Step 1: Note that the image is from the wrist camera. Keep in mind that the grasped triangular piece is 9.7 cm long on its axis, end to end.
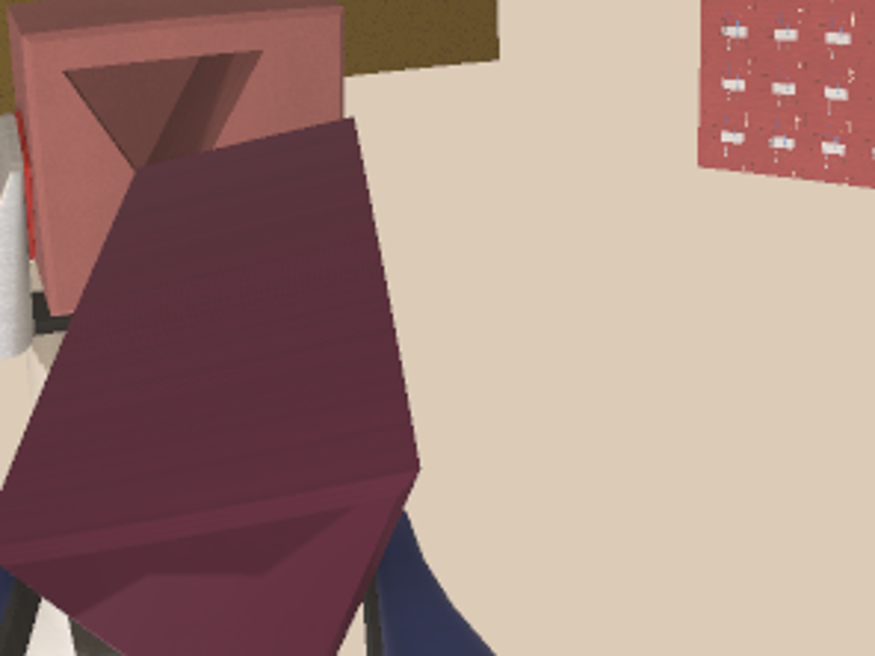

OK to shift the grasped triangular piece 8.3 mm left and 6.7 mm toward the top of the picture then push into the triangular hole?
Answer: No. Swing the grasped triangular piece's tail end 20° right, pivoting on its tip. Twist it 13° clockwise, as seen from its tail end. Then make that move, and slide it straight in.

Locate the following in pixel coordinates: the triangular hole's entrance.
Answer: (167, 116)

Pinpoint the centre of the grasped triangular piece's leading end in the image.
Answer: (260, 198)

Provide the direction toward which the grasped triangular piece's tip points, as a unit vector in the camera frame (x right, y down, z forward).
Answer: [0.01, -0.44, 0.90]

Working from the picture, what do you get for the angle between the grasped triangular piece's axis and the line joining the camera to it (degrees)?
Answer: 20

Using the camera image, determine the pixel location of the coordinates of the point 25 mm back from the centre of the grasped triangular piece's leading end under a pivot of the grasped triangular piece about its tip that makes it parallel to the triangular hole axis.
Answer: (314, 257)

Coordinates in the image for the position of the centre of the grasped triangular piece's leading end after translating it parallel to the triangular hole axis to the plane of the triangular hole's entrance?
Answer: (212, 146)
